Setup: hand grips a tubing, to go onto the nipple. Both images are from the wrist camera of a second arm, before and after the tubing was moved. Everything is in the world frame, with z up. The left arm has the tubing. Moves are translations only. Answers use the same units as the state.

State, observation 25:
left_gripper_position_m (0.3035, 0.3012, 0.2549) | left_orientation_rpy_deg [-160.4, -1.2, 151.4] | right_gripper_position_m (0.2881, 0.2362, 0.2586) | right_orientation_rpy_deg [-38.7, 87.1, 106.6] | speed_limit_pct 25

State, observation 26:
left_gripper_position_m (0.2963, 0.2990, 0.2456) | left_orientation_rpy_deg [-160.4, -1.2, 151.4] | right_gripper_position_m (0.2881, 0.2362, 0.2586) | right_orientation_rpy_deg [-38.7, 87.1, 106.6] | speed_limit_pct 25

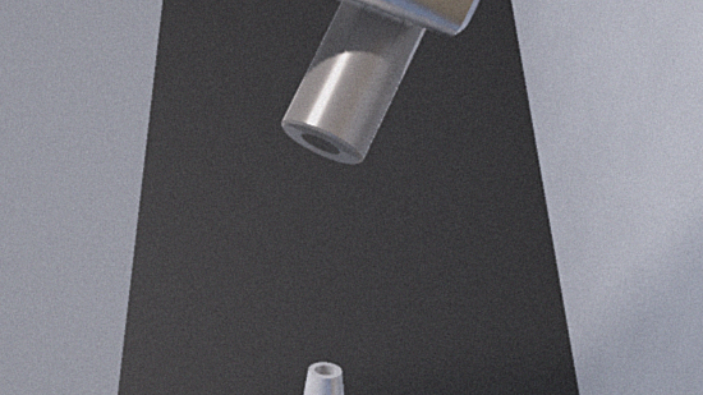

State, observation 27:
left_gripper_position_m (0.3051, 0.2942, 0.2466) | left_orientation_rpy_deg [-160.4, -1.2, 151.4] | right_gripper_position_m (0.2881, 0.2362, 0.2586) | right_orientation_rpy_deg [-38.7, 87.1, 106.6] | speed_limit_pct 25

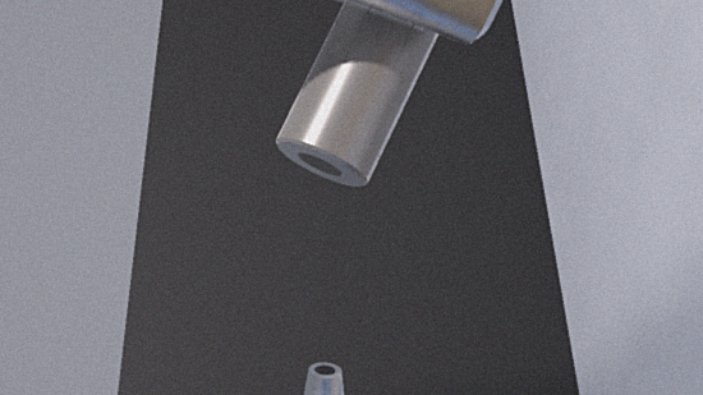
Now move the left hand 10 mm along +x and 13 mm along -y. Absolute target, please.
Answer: (0.3151, 0.2812, 0.2466)

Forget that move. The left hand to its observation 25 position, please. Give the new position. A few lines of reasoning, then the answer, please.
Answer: Now at (0.3051, 0.2942, 0.2466)
Move by (-0.0016, 0.0070, 0.0083)
x: 0.3051 - 0.0016 = 0.3035
y: 0.2942 + 0.0070 = 0.3012
z: 0.2466 + 0.0083 = 0.2549
Answer: (0.3035, 0.3012, 0.2549)
